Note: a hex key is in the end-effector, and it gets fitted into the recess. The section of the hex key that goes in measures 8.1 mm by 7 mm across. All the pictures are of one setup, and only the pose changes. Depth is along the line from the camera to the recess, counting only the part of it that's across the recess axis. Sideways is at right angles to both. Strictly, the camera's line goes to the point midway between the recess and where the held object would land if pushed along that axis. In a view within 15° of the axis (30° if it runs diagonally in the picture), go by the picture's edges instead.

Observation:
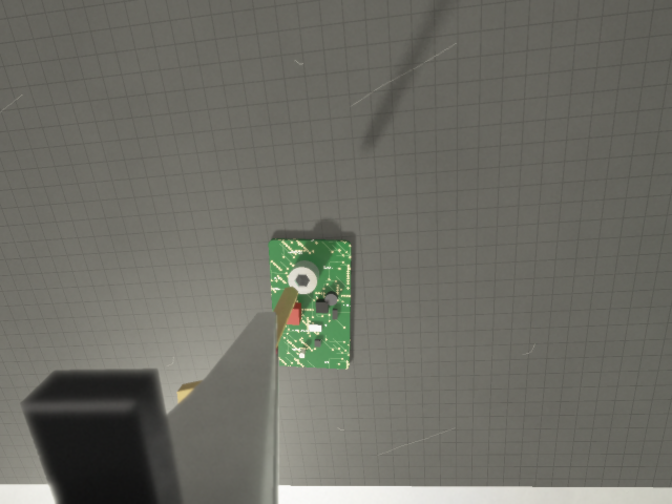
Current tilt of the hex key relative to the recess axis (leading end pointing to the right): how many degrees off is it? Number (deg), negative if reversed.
0
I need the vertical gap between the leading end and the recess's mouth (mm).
24.6 mm

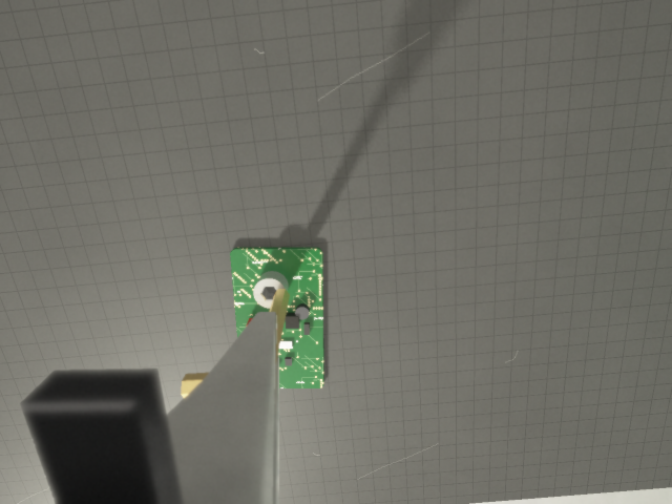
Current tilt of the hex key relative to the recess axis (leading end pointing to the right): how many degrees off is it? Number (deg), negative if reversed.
-1
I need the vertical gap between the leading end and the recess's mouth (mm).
1.7 mm

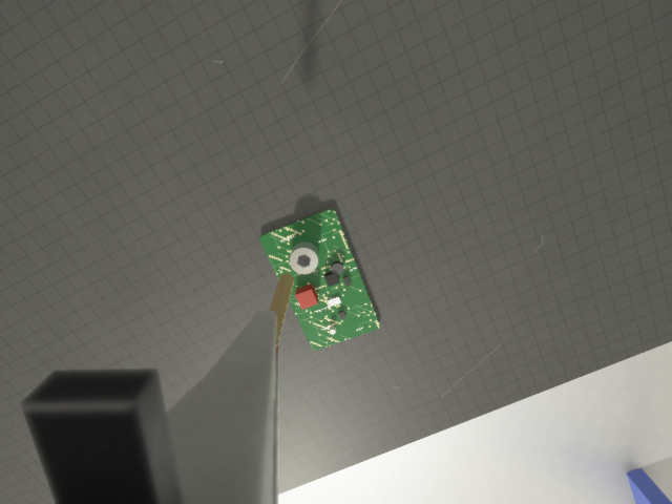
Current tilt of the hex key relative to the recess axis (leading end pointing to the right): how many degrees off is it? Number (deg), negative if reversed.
2
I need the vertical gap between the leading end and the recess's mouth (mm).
32.8 mm

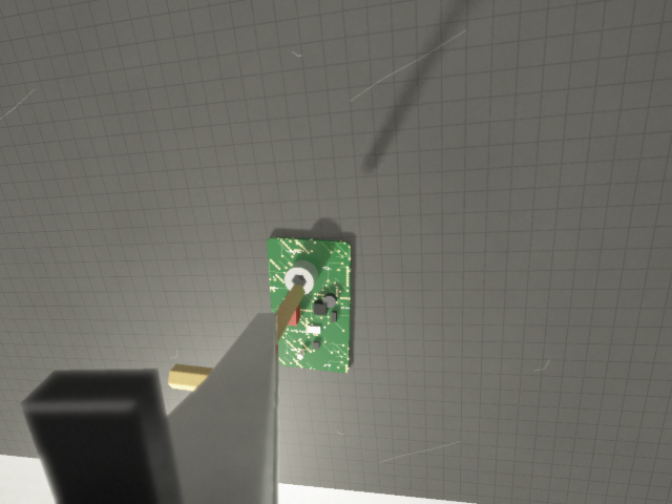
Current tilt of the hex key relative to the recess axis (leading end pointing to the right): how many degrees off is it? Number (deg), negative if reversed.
-1
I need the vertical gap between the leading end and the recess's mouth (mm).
18.1 mm
